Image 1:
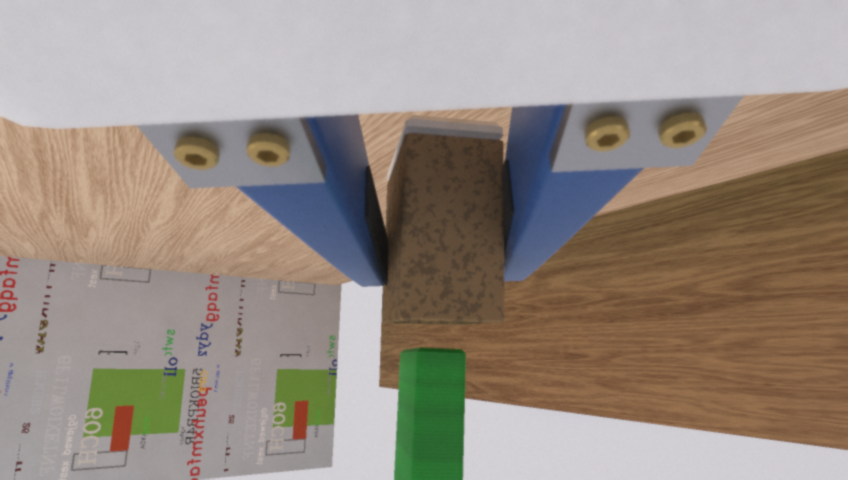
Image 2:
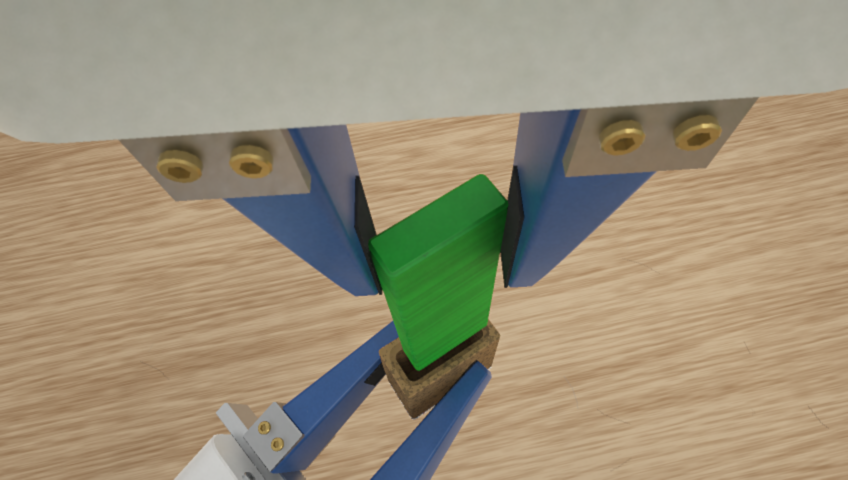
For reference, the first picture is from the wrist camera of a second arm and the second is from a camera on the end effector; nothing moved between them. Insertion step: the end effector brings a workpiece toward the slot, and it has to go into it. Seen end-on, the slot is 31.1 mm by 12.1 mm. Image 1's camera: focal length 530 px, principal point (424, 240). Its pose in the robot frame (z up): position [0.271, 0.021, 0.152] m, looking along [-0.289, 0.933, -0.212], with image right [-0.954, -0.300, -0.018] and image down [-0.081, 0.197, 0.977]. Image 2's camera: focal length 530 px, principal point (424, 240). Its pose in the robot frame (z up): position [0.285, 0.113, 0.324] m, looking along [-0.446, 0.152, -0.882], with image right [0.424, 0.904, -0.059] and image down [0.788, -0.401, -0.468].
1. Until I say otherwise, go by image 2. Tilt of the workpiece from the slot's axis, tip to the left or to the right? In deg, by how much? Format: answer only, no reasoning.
1° right
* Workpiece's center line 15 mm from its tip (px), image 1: (427, 420)
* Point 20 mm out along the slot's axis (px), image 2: (439, 322)
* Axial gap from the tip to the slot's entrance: 5.8 mm
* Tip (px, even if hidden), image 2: (445, 336)
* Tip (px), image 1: (429, 349)

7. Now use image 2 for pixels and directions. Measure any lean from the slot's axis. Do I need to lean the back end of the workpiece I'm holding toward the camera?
No.

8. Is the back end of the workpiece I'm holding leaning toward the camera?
Yes.

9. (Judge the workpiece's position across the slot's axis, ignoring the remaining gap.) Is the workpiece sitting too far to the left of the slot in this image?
No
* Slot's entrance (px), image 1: (434, 322)
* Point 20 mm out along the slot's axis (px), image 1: (433, 418)
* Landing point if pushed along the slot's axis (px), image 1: (430, 322)

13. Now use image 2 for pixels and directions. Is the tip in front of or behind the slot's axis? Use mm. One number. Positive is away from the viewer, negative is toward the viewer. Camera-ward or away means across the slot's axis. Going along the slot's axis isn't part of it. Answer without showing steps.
0.6

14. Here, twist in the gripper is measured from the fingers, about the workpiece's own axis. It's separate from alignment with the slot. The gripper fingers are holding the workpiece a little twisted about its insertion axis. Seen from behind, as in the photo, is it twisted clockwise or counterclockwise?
Counterclockwise

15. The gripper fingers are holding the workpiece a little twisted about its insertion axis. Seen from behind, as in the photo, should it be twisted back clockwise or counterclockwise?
Clockwise
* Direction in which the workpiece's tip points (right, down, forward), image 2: [0.05, 0.44, 0.89]
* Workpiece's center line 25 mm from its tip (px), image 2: (444, 312)
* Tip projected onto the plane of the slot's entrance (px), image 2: (445, 341)
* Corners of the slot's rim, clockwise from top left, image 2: (392, 353), (466, 306), (486, 333), (411, 382)
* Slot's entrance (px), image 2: (439, 343)

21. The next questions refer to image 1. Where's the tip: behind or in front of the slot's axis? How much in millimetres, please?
1.8 mm behind

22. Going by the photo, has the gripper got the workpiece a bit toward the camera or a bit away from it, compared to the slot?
A bit away from the camera, 1.8 mm.
